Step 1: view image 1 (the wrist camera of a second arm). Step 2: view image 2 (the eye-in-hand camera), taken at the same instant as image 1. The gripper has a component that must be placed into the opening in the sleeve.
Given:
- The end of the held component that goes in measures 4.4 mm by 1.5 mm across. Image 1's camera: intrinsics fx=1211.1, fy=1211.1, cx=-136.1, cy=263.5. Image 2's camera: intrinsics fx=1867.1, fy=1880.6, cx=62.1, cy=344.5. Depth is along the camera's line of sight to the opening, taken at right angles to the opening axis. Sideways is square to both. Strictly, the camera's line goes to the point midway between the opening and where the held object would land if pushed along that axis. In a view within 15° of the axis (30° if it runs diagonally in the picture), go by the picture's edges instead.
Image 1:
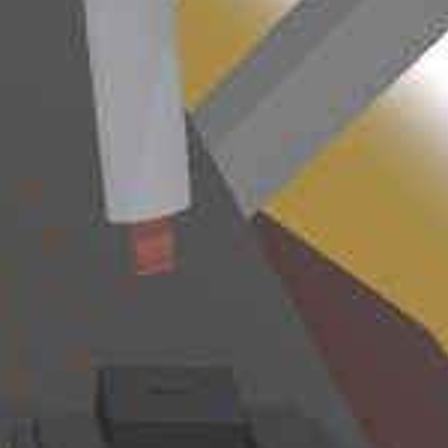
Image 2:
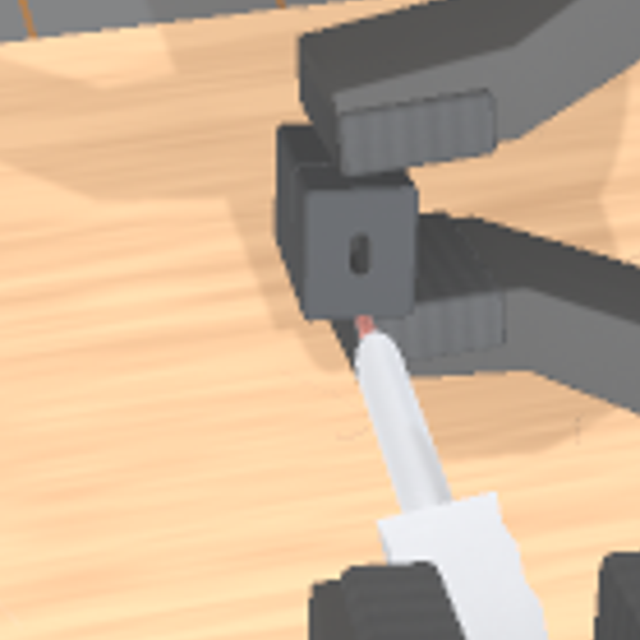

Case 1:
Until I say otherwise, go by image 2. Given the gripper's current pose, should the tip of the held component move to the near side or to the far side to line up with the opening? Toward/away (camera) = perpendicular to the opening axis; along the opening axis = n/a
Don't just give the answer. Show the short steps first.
Image 2: leading end at [366, 331], opening at [360, 256]
Image 1: leading end at [154, 269], opening at [170, 390]
Let g be the gap along the axis, d the offset away from image 2's camera, and s the offset to the right in image 2
s ≈ -2.6 mm
In image 2 it looks 7.2 mm out along the axis: 0.42 g + 0.91 d + 0.01 s = 7.2
In image 1 it looks 13.0 mm out along the axis: 0.88 g - 0.26 d - 0.39 s = 13.0
Solving: g = 14.1 mm, d = 1.5 mm
Final answer: Near side

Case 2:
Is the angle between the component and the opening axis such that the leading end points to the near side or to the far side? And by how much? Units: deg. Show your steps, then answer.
If it were straight, the component would be seen about 27° from end-on
It's seen about 35° from end-on
Its rear end leans 35 - 27 = 8° to the far side, so its leading end points to the near side
Final answer: Near side, 8°
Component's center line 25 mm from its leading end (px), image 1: [133, 47]
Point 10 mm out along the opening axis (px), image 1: [177, 309]
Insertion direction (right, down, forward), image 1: [0.03, 0.92, 0.39]
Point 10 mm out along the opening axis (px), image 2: [377, 292]
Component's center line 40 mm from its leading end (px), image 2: [457, 590]
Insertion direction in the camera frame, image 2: [-0.03, -0.42, 0.91]
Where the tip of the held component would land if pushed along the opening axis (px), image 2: [343, 277]
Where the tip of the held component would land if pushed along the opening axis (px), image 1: [146, 382]

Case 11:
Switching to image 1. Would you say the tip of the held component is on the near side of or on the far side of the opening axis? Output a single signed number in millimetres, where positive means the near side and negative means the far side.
-1.4

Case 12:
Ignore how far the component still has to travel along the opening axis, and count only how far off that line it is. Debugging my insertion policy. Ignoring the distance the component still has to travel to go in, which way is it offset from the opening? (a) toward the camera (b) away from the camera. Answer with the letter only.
b
